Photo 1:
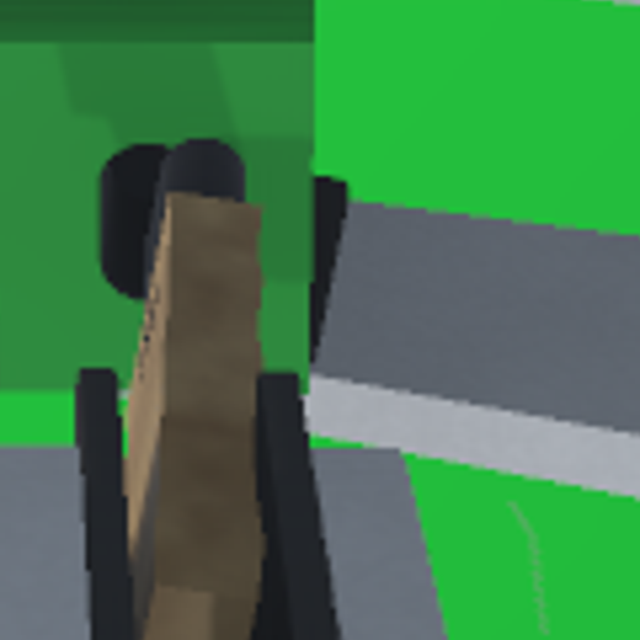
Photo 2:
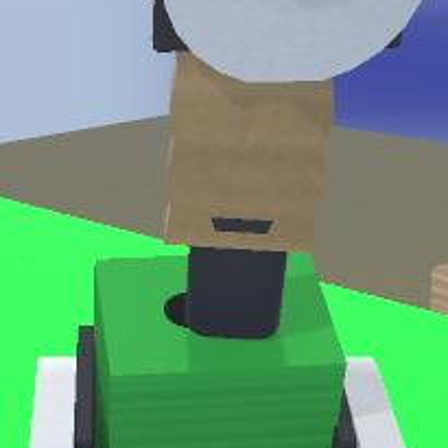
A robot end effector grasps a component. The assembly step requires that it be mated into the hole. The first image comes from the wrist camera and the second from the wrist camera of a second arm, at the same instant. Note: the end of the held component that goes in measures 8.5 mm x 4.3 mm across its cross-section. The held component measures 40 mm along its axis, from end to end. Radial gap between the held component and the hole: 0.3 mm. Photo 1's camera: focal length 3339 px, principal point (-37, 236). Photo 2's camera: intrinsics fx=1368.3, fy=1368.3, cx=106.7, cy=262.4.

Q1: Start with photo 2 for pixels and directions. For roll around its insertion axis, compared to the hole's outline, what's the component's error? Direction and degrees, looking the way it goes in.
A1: Clockwise 10°
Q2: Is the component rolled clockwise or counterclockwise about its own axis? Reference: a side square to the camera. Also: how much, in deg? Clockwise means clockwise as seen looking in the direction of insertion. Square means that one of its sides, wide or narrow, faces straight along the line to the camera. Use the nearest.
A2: counterclockwise, 2°
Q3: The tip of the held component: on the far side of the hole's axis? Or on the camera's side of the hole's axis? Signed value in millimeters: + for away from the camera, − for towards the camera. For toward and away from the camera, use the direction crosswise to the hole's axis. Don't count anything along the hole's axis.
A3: -2
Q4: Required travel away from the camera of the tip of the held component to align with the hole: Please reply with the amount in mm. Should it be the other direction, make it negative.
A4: +2
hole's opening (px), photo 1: (149, 223)
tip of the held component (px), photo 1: (196, 206)
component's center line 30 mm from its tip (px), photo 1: (185, 555)
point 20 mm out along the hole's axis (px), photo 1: (137, 444)
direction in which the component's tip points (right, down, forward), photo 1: [0.08, -0.51, 0.86]
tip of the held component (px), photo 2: (231, 323)
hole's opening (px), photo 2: (215, 308)
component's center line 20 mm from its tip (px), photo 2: (248, 136)
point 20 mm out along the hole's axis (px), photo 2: (229, 122)
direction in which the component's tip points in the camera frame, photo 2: [-0.01, 0.79, 0.61]
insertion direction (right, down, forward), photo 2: [-0.01, 0.79, 0.61]
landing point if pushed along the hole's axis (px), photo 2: (231, 325)
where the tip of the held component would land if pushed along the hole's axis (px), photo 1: (196, 204)
